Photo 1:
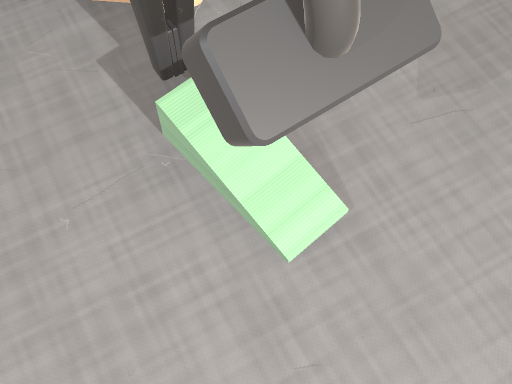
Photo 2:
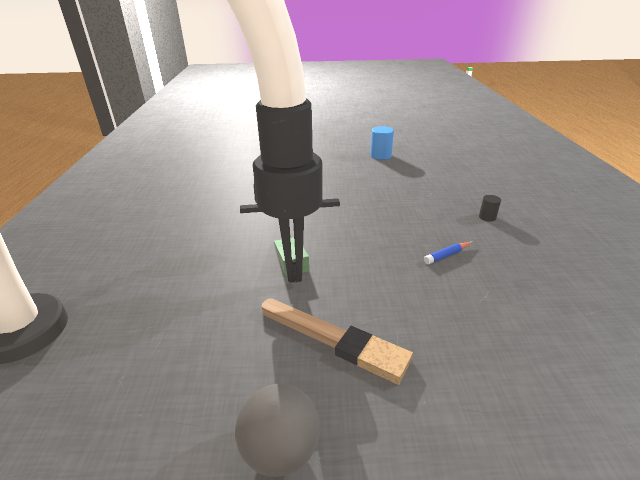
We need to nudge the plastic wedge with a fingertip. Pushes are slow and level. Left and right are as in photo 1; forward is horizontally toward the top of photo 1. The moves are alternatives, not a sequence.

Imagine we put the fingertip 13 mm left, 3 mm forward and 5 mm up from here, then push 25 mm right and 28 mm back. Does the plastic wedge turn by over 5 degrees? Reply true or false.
false

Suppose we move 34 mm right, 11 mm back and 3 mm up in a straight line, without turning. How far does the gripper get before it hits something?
About 17 mm

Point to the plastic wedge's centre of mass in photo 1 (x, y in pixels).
[235, 146]

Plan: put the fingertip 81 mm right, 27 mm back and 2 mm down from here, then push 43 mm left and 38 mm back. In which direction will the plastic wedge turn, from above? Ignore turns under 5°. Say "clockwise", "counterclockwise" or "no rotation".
clockwise

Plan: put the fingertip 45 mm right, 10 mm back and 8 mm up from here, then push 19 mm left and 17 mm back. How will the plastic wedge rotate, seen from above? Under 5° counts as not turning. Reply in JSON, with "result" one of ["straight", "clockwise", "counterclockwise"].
{"result": "counterclockwise"}

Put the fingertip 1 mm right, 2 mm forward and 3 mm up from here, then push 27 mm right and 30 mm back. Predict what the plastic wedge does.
It slides, and turns clockwise by about 15° (seen from above).

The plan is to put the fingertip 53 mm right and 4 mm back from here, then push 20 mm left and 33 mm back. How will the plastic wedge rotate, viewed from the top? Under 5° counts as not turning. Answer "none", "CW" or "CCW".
none

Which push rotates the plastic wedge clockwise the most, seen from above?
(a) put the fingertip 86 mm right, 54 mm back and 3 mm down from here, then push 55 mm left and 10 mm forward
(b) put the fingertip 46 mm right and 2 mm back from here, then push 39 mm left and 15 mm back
(a)
